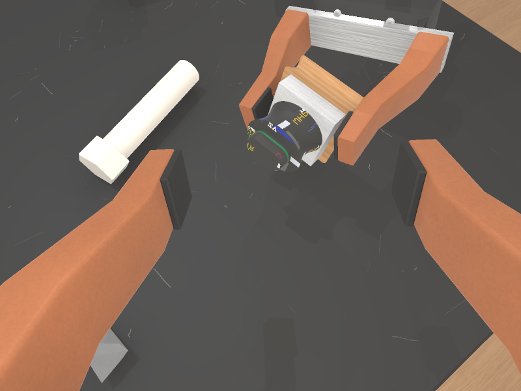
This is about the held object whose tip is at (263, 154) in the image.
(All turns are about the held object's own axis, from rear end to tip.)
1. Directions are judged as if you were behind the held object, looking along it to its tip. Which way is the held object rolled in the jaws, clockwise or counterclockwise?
Counterclockwise
